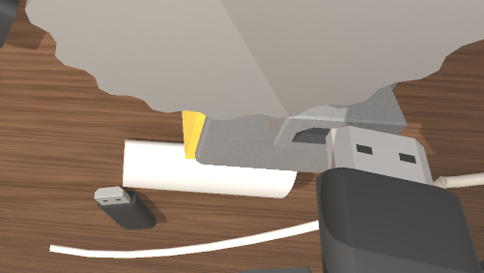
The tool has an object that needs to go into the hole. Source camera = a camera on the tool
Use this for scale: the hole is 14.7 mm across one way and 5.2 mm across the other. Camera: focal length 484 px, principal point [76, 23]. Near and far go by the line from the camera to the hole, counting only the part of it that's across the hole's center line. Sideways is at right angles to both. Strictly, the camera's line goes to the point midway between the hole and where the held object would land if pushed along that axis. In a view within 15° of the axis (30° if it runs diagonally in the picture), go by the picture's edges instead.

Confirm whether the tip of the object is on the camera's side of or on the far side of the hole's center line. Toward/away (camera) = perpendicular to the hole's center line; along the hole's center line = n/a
Camera's side
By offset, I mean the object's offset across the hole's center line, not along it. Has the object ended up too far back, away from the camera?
No
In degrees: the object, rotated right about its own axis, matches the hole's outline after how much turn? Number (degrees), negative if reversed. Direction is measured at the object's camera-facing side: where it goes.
0
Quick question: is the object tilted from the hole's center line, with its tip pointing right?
Yes
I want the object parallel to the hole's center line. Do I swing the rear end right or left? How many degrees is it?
8 degrees right
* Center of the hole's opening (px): [337, 137]
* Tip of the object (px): [375, 138]
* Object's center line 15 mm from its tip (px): [391, 226]
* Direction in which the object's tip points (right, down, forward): [0.26, -0.69, 0.68]
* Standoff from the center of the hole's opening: 4.1 mm
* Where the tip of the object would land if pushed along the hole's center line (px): [367, 117]
